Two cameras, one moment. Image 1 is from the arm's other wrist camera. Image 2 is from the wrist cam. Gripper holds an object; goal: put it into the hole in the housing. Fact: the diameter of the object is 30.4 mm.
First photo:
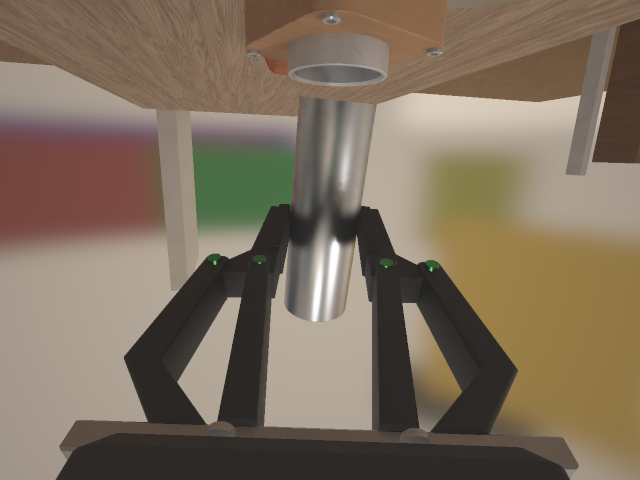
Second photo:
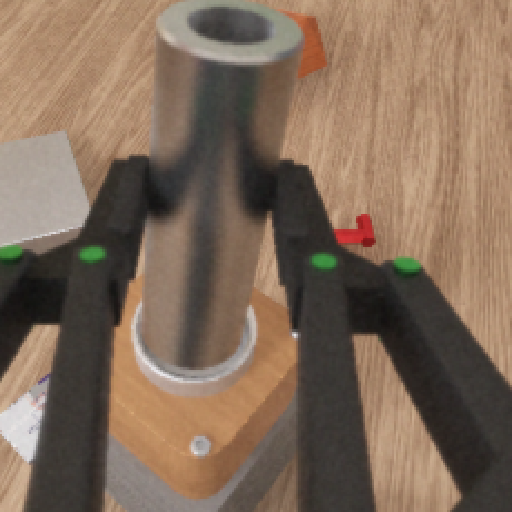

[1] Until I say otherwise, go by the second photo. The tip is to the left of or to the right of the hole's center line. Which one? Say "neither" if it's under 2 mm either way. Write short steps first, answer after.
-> Tip at (192, 327), hole at (194, 324)
Gap along the axis ≈ 9.8 mm
Pushed straight in, it lands at (192, 344)
Its miss has a component of 2.3 px left
Scale that way ≈ 3.19 px/mm
Offset = 2.3 / 3.19 = 0.7 mm
So: neither
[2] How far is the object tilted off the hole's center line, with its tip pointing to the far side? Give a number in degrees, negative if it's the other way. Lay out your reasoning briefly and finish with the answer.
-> Tip at (192, 327)
50 mm back along its center line: (209, 195)
If it were straight, that would be at (192, 214)
The difference has a component of 20.8 px to the far side
At about 3.0 px/mm, that's 20.8 / 3.0 = 6.9 mm
Its back end leans asin(6.9 / 50) = 8° that way, so its tip points to the near side
So: -8
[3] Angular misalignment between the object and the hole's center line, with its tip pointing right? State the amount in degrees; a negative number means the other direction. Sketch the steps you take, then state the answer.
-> Tip at (192, 327)
50 mm back along its center line: (209, 195)
If it were straight, that would be at (192, 214)
The difference has a component of 17.2 px right
At about 4.11 px/mm, that's 17.2 / 4.11 = 4.2 mm
Its back end leans asin(4.2 / 50) = 5° that way, so its tip points left
So: -5
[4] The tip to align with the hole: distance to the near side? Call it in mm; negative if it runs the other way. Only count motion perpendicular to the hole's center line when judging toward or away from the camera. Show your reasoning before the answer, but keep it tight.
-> The second photo: tip at (192, 327), hole at (194, 324)
The first photo: tip at (337, 100), hole at (337, 77)
Let g be the gap along the axis, d the offset away from the second photo's camera, and s the offset to the right in the second photo
s ≈ -0.7 mm
In the second photo it looks -0.8 mm out along the axis: 0.54 g + 0.84 d = -0.8
In the first photo it looks 8.2 mm out along the axis: 0.98 g + 0.2 d = 8.2
Solving: g = 9.9 mm, d = -7.3 mm
So: -7.3
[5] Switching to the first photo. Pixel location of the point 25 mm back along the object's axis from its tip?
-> (330, 164)
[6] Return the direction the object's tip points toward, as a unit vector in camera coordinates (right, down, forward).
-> [0.10, -0.92, -0.38]
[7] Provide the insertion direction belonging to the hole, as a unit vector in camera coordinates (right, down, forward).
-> [0.03, -0.97, -0.24]
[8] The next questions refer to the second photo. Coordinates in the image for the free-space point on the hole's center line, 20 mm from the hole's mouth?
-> (194, 287)
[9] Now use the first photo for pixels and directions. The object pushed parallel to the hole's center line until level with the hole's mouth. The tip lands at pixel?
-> (338, 73)
